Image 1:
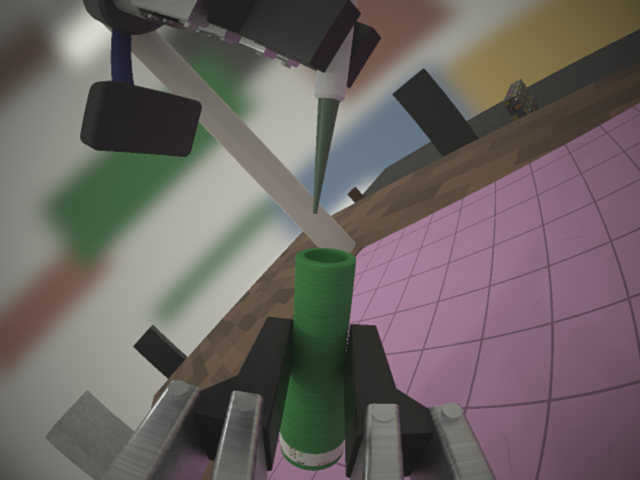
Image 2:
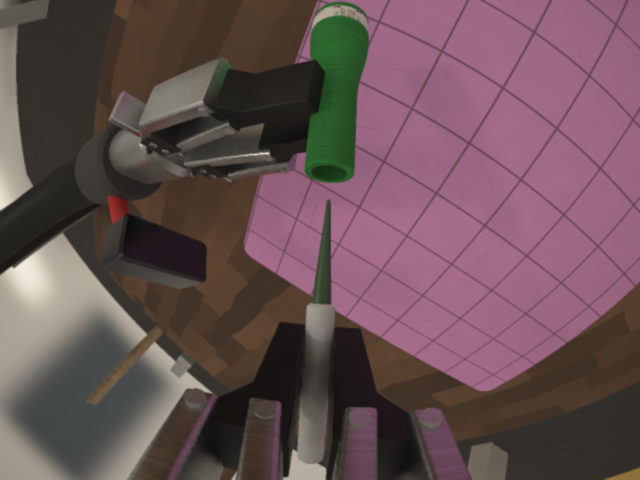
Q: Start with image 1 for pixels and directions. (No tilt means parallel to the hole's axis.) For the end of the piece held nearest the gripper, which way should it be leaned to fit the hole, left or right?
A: left
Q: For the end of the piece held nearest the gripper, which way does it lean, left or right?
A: right
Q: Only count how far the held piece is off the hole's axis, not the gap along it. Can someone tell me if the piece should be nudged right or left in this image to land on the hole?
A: It should be nudged right.
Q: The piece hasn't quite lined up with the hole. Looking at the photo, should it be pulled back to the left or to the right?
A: It should be pulled back to the right.
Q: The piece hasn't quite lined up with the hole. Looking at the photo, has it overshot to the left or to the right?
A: It has overshot to the left.
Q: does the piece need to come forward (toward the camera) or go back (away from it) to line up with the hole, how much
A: forward, 3 mm
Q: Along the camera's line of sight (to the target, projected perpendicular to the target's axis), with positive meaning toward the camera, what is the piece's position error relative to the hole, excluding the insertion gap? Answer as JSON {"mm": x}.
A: {"mm": -3}
